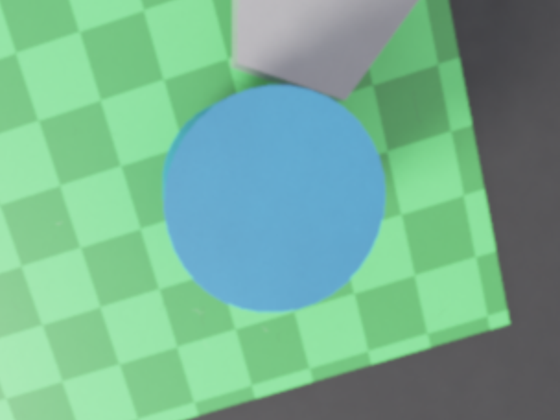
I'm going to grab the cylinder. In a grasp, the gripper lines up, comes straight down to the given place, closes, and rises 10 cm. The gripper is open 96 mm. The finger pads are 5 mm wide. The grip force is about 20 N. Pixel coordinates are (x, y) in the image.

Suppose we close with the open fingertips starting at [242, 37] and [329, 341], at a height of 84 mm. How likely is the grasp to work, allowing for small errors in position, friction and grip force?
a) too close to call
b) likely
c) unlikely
b
